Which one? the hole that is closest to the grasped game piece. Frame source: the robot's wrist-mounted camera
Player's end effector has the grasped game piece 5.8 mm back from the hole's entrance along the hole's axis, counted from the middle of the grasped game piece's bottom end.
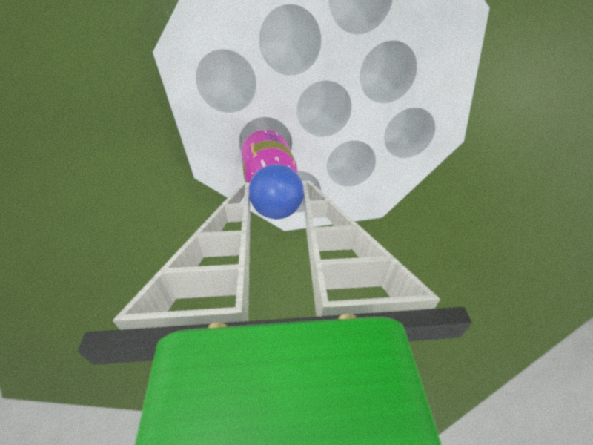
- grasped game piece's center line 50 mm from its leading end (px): (276, 193)
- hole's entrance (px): (265, 143)
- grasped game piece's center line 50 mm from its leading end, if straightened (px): (265, 200)
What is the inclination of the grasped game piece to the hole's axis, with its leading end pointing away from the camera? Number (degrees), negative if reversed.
4
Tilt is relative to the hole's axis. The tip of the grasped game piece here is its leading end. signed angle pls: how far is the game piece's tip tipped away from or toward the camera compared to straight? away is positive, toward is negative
+4°
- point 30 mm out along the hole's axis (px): (265, 166)
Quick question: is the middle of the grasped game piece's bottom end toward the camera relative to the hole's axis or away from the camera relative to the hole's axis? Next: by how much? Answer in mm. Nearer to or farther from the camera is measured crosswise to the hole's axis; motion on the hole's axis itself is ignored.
away, 3.2 mm
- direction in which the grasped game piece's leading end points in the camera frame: [-0.19, -0.51, 0.84]
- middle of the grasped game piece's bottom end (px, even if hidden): (265, 153)
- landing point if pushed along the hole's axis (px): (265, 149)
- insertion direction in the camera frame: [-0.09, -0.57, 0.82]
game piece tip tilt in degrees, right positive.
-6
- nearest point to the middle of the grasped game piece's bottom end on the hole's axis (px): (265, 147)
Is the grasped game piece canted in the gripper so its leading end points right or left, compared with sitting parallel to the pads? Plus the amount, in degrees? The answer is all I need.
left, 6°
